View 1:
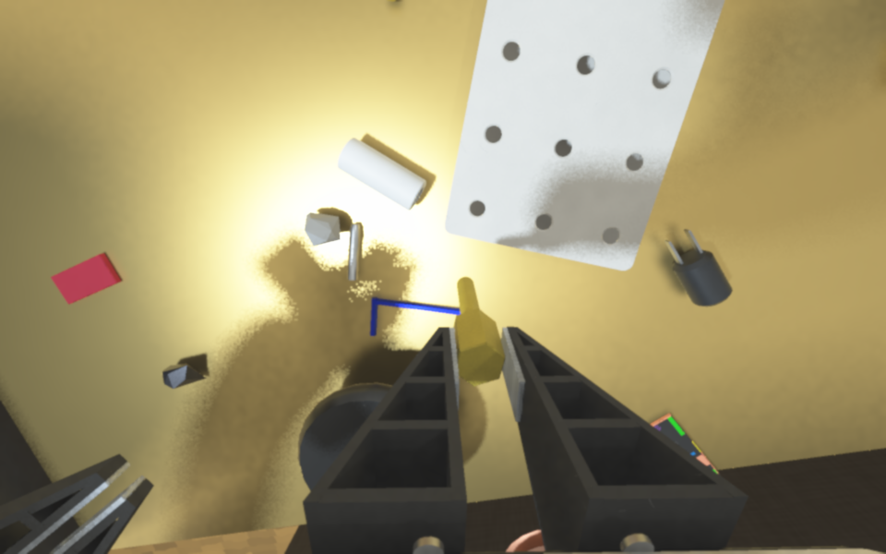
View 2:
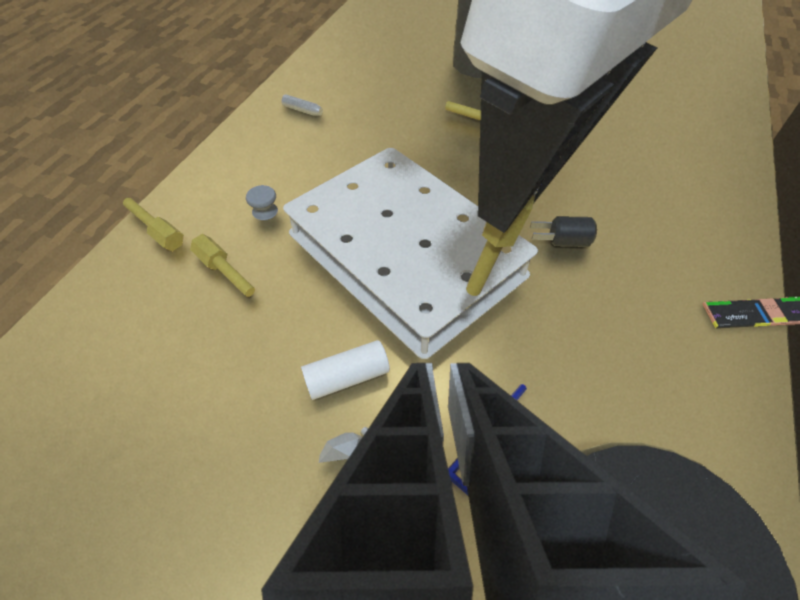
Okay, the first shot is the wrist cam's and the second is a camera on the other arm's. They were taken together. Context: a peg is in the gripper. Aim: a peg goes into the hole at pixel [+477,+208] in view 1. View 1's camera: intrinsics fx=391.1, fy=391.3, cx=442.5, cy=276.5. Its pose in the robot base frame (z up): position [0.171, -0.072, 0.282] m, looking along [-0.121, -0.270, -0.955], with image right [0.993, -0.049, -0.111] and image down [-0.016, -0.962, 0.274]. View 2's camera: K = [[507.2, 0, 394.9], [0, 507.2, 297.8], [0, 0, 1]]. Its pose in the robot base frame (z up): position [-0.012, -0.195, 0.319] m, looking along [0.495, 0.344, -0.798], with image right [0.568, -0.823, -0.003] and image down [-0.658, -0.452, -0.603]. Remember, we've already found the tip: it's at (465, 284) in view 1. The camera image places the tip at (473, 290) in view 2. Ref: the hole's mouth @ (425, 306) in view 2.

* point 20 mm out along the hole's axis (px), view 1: (476, 212)
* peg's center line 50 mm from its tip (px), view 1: (474, 336)
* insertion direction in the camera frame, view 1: [0.11, -0.27, 0.96]
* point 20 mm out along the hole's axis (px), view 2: (427, 288)
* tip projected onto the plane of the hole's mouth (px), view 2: (464, 336)
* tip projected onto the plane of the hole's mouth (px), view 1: (469, 261)

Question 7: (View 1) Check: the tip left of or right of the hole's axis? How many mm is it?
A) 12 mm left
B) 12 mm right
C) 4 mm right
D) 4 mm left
D

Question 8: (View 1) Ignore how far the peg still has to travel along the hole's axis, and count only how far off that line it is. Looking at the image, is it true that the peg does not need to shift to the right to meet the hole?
No

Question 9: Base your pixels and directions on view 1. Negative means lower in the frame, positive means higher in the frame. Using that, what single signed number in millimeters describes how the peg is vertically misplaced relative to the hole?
-33 mm

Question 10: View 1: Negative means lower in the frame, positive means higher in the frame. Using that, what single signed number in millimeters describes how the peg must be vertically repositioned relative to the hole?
+33 mm

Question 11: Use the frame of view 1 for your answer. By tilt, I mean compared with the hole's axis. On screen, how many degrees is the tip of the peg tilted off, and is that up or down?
7.1°, up

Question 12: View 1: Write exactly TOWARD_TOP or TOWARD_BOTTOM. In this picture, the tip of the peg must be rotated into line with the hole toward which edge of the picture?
TOWARD_BOTTOM

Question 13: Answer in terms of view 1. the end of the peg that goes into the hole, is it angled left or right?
left

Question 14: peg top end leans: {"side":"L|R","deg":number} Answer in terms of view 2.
{"side":"R","deg":9.8}

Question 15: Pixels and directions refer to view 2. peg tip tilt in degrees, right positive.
-9.8

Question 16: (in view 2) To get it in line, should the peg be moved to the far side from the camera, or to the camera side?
To the far side from the camera, 19 mm.

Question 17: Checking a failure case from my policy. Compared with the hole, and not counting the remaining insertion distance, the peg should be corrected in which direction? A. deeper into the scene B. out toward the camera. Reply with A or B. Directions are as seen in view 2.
A

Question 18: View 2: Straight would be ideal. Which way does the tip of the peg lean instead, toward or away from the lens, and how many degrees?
Toward the lens, 3.4°

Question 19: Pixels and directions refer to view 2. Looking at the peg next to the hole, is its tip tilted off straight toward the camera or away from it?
Its tip is tilted off toward the camera.
